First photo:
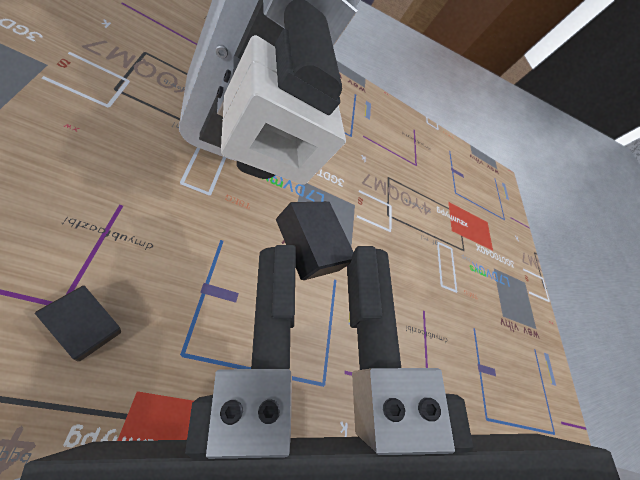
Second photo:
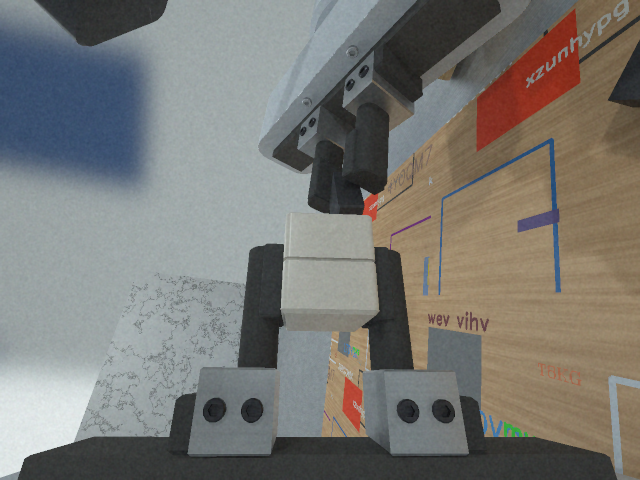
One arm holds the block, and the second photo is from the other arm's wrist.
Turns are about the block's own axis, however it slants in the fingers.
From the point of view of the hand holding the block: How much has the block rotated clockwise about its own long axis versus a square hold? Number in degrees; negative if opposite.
33.8

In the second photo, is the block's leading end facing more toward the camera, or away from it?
toward

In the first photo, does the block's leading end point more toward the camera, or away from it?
away

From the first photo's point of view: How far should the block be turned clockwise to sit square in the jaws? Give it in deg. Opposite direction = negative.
-33.8
